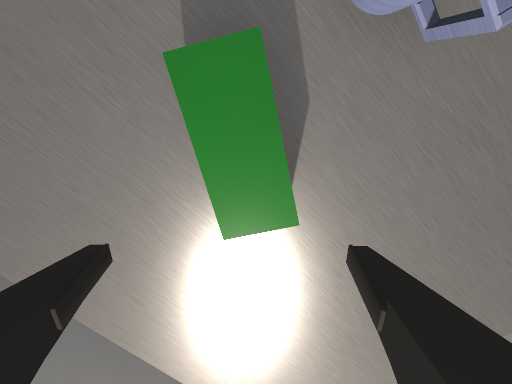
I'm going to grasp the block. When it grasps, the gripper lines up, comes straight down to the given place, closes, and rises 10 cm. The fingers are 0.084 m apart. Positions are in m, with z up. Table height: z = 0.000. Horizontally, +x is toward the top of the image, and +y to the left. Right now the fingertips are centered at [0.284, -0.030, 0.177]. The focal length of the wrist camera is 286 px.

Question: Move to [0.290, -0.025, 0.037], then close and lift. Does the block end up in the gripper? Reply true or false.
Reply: true

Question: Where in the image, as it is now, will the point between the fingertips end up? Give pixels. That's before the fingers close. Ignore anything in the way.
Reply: [238, 142]

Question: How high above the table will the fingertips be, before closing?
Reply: 0.037 m
